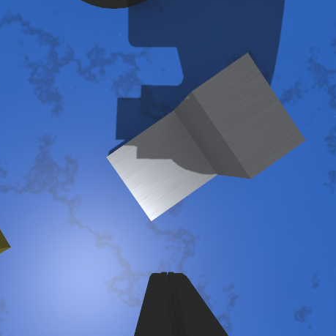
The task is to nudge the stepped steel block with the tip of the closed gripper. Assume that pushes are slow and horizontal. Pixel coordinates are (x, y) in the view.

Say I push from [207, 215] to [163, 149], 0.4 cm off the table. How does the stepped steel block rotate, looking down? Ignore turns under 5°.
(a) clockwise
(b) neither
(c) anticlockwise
a
